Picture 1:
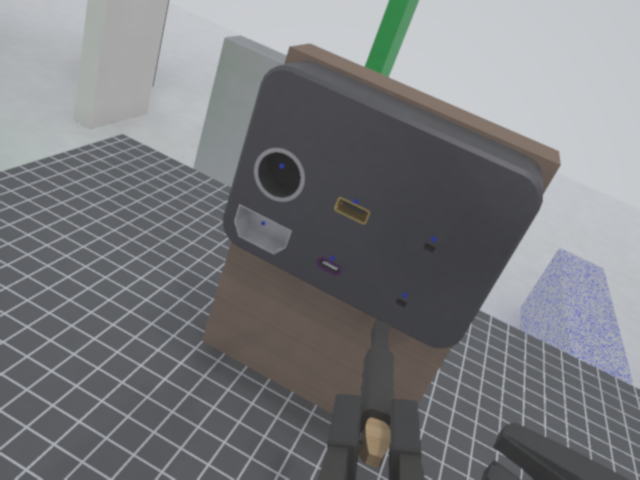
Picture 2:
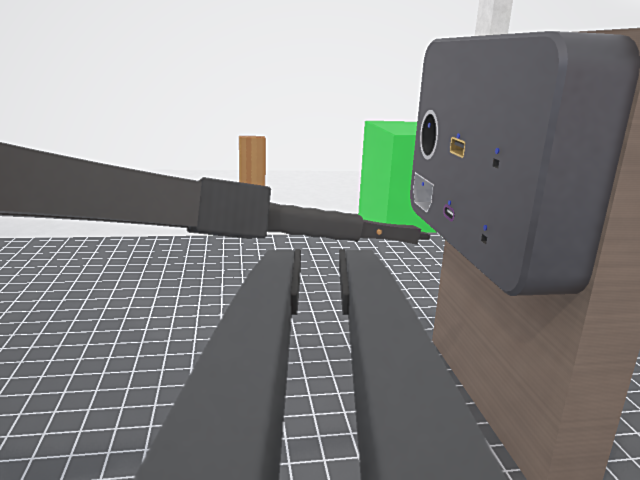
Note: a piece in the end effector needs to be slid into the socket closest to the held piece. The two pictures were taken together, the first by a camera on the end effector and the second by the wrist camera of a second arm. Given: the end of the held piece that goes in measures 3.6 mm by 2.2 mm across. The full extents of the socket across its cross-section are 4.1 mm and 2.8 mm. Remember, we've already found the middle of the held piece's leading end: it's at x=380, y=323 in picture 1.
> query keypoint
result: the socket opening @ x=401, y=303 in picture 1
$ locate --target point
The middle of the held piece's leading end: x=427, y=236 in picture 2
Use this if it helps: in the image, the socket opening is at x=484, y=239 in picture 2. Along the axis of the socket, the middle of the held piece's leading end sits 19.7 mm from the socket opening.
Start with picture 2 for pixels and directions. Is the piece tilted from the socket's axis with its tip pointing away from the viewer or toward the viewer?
Away

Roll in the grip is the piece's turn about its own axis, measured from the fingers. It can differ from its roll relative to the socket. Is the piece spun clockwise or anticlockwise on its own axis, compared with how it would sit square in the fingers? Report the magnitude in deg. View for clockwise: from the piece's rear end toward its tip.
Clockwise, 16°

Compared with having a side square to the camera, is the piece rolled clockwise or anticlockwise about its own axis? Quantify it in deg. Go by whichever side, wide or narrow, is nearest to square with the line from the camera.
Hard to tell from this view: probably between 27° clockwise and 19° anticlockwise. I'd look again from closer, or from another side.

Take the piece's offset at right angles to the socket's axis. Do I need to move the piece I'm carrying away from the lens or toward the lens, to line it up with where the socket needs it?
I need to move it toward the lens.

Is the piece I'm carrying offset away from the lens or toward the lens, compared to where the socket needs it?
It's offset away from the lens.
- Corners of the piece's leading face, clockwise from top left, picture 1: x=377, y=319, x=386, y=322, x=384, y=327, x=375, y=324
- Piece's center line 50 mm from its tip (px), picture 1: x=376, y=398
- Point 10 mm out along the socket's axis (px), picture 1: x=395, y=315
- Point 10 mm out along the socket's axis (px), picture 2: x=457, y=239
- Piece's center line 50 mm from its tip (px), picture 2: x=294, y=220
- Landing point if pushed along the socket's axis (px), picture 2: x=479, y=235
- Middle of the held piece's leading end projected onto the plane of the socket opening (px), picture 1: x=393, y=298

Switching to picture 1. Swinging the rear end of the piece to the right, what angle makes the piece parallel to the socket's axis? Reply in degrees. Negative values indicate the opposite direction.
-10

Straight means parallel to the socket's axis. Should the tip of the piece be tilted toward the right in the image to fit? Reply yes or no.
yes
